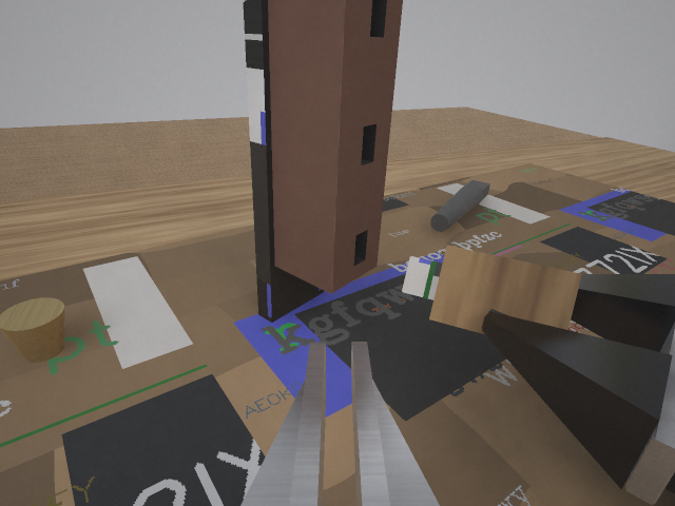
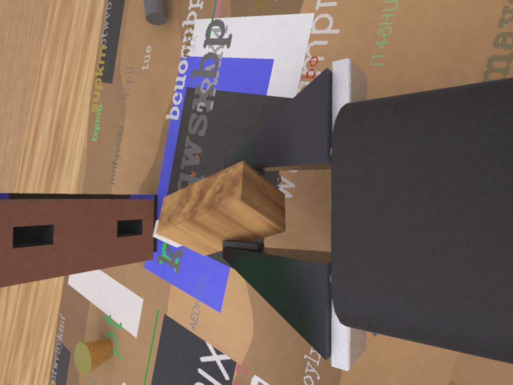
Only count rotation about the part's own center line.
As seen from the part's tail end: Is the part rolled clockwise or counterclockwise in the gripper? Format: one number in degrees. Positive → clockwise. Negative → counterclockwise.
28
